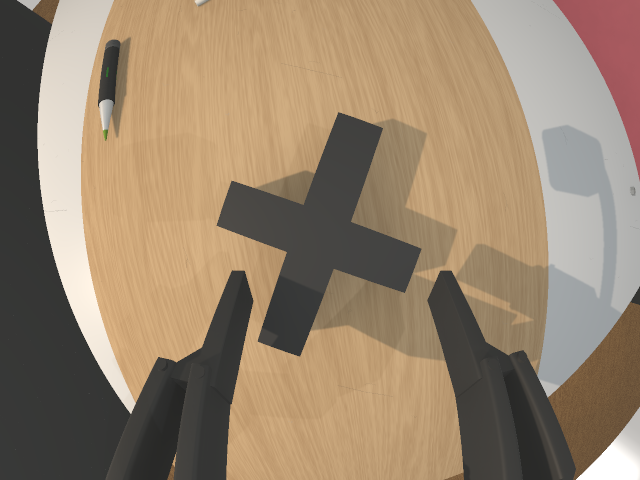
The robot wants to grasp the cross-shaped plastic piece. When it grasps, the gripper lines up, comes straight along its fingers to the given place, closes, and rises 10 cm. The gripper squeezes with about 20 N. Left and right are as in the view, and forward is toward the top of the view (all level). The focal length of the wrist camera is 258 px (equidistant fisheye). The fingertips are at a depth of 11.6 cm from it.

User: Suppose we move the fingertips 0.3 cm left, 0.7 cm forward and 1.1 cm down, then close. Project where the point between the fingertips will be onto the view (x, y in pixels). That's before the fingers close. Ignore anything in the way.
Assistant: (335, 270)

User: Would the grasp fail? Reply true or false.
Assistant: false

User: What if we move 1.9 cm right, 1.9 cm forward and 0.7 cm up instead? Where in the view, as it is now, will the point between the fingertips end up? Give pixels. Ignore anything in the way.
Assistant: (389, 247)

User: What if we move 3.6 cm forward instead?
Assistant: (344, 208)

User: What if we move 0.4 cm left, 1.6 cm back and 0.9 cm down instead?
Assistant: (334, 315)

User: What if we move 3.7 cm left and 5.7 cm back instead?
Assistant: (271, 388)

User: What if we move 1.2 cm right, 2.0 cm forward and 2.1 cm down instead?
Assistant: (362, 242)

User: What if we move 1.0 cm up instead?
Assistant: (345, 295)
